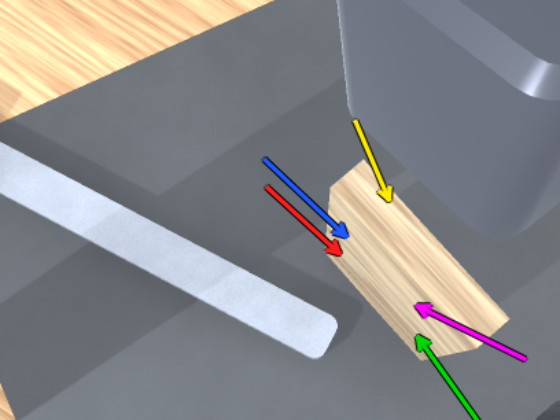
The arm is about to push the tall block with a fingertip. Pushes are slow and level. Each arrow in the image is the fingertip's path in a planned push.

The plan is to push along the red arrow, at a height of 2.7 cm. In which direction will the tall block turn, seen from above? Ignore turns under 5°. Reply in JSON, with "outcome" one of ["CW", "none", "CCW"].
{"outcome": "none"}
